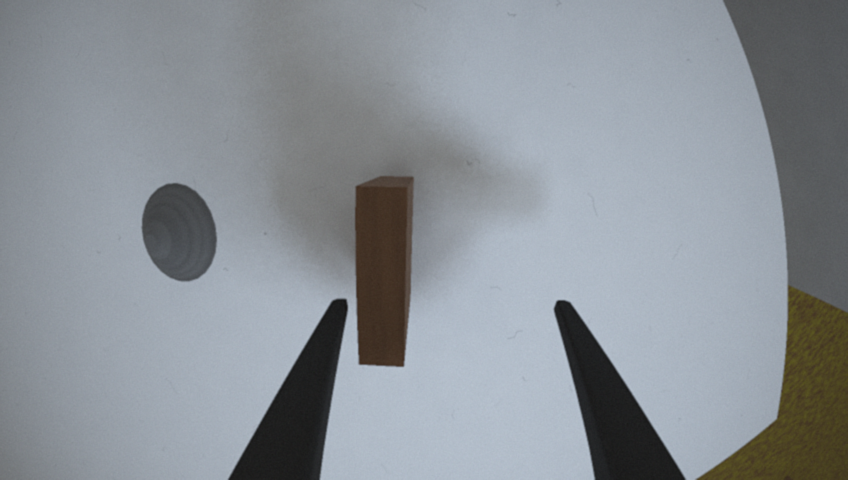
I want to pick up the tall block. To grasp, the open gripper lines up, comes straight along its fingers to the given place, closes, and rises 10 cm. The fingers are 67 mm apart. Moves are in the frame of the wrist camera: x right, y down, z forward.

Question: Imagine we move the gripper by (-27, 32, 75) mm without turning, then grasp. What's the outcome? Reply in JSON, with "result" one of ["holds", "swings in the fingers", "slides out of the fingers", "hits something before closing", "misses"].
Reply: {"result": "misses"}

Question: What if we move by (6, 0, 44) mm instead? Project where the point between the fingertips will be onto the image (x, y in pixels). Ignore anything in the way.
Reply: (459, 288)

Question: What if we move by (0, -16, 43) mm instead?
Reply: (445, 250)
